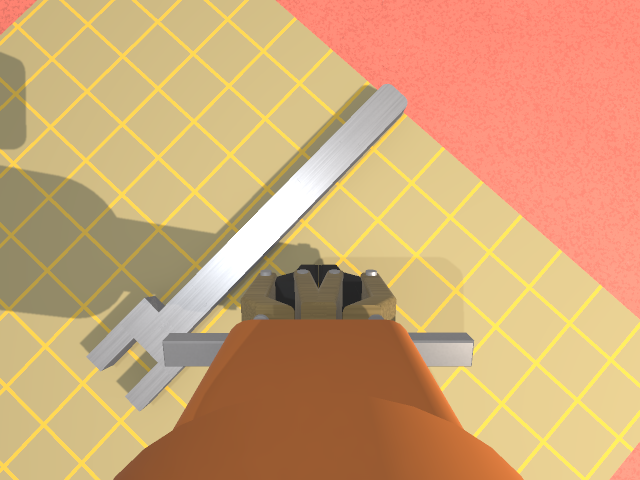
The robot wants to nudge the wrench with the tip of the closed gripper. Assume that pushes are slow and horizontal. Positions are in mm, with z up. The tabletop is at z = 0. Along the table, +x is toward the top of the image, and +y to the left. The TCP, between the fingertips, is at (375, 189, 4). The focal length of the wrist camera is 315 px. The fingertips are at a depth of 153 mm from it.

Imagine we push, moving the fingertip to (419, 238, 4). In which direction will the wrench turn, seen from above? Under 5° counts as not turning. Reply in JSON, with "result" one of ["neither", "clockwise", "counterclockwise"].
{"result": "counterclockwise"}

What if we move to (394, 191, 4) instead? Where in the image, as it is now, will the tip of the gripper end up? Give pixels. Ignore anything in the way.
(314, 248)

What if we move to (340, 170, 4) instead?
(358, 360)

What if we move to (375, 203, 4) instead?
(289, 286)
